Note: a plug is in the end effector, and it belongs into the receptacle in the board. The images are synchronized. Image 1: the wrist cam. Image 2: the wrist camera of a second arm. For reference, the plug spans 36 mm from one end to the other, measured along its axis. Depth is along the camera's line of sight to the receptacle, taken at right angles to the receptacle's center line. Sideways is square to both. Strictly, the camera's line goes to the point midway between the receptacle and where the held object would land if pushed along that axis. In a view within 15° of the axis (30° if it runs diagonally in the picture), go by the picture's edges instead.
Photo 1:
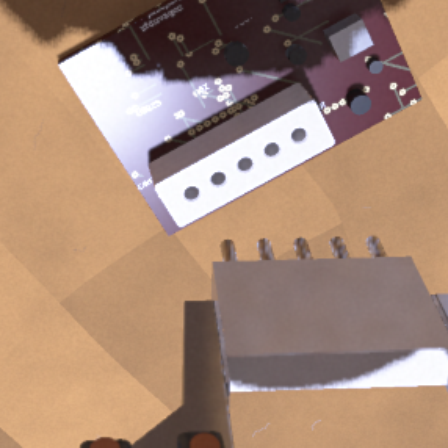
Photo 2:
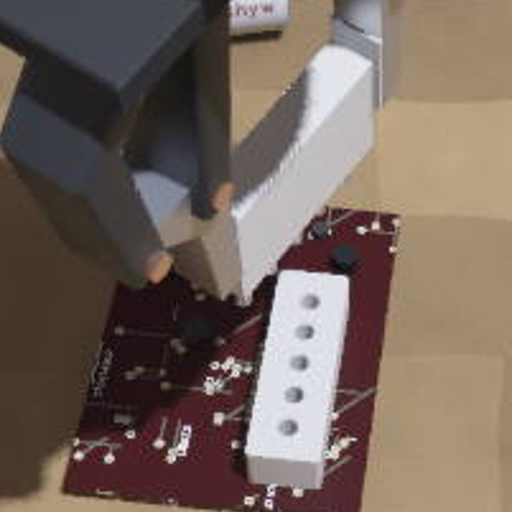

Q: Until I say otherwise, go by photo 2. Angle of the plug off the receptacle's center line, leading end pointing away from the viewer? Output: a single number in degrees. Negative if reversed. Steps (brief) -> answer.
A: Leading end at (293, 238)
30 mm back along its center line: (285, 149)
If it were straight, that would be at (289, 132)
The difference has a component of 16.3 px toward the viewer
At about 4.29 px/mm, that's 16.3 / 4.29 = 3.8 mm
Its tail end leans asin(3.8 / 30) = 7° that way, so its leading end points away from the viewer
=> 7
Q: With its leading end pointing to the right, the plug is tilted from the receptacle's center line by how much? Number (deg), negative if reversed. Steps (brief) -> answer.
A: Leading end at (293, 238)
30 mm back along its center line: (285, 149)
If it were straight, that would be at (289, 132)
The difference has a component of 4.3 px to the left
At about 5.75 px/mm, that's 4.3 / 5.75 = 0.7 mm
Its tail end leans asin(0.7 / 30) = 1° that way, so its leading end points to the right
=> 1
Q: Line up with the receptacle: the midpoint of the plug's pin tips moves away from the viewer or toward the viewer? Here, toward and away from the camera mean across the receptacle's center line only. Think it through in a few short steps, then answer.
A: Photo 2: leading end at (293, 238), receptacle at (299, 361)
Photo 1: leading end at (300, 243), receptacle at (245, 164)
Let g be the gap along the axis, d the offset away from photo 2's camera, and s the offset to the right in photo 2
s ≈ 0.0 mm
In photo 2 it looks 23.7 mm out along the axis: 0.55 g + 0.83 d = 23.7
In photo 1 it looks 20.5 mm out along the axis: 0.54 g - 0.18 d + 0.82 s = 20.5
Solving: g = 38.9 mm, d = 2.8 mm
=> Toward
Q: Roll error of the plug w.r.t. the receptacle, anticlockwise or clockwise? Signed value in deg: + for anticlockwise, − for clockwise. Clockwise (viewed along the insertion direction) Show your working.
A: Across its leading end, its midline runs from (287, 234) to (300, 242)
Matched to the receptacle, that would run from (285, 237) to (301, 239)
So it's rolled about 27° clockwise
=> -27
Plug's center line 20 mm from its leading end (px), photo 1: (320, 307)
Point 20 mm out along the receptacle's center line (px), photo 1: (266, 205)
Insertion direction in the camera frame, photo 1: [-0.16, -0.38, 0.91]
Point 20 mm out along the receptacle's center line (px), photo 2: (296, 306)
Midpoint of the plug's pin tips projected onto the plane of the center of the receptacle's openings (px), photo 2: (298, 350)
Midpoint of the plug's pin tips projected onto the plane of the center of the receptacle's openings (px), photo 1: (254, 158)
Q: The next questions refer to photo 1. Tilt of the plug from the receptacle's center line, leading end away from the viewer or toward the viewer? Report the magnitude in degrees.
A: 0 degrees
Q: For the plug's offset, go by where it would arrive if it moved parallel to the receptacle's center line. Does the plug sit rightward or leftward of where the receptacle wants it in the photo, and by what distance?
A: Rightward, 2.8 mm
